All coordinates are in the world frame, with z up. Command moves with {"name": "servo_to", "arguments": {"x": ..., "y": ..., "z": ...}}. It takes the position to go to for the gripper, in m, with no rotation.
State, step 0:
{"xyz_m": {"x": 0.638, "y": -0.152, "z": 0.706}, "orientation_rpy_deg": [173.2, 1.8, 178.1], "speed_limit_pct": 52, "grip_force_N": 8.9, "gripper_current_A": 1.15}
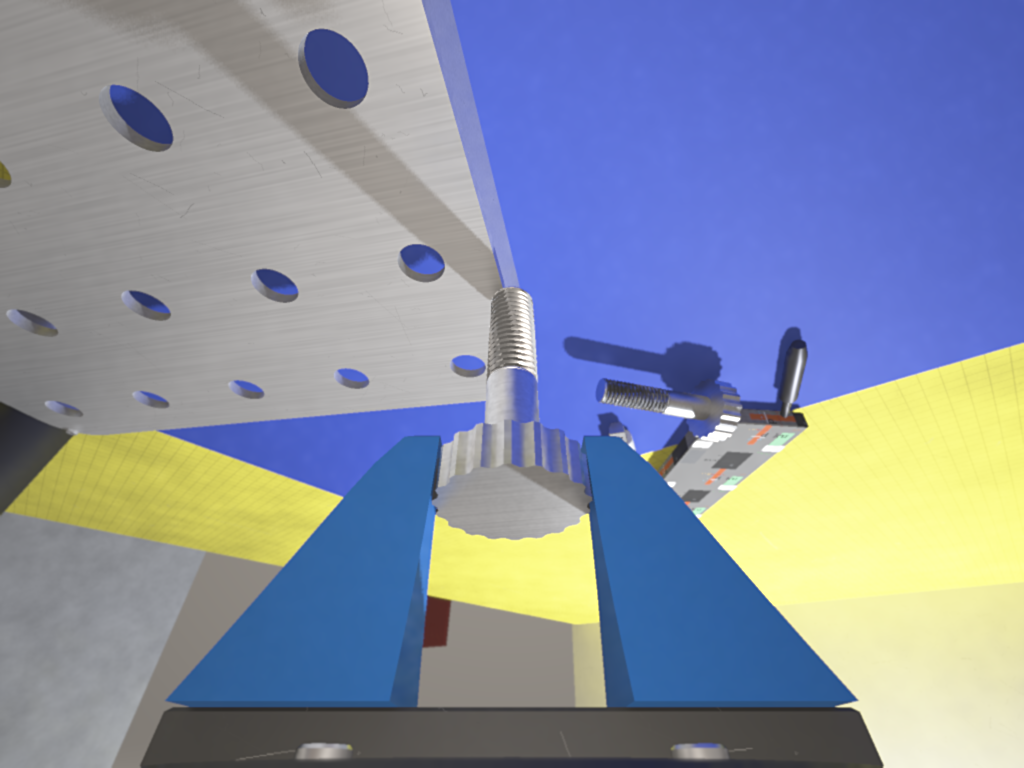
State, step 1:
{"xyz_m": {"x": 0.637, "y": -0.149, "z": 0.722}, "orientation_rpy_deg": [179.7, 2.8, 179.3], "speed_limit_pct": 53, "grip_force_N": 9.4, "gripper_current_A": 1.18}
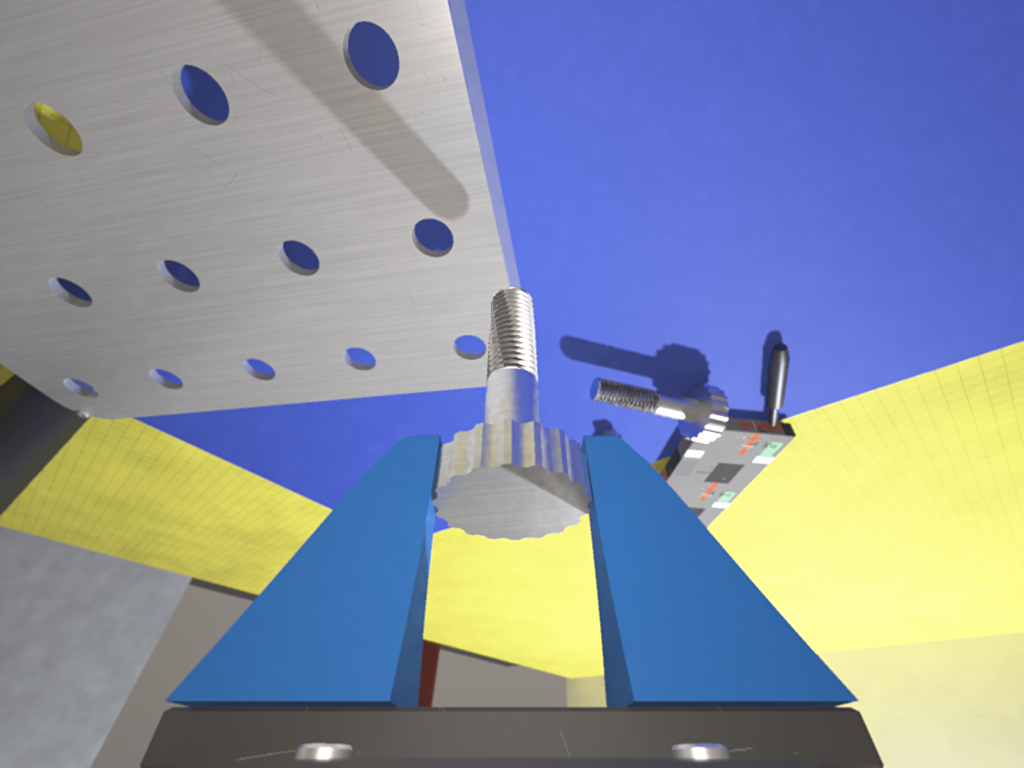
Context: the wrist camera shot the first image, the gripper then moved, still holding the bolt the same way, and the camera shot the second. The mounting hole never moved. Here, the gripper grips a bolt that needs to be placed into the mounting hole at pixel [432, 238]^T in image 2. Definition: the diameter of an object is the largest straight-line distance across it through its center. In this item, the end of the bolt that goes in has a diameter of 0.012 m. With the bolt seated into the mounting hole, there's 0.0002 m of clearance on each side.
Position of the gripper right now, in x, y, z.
{"x": 0.637, "y": -0.149, "z": 0.722}
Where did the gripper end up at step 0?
{"x": 0.638, "y": -0.152, "z": 0.706}
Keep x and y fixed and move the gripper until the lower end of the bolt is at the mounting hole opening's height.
{"name": "servo_to", "arguments": {"x": 0.637, "y": -0.149, "z": 0.704}}
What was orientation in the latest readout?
[179.7, 2.8, 179.3]
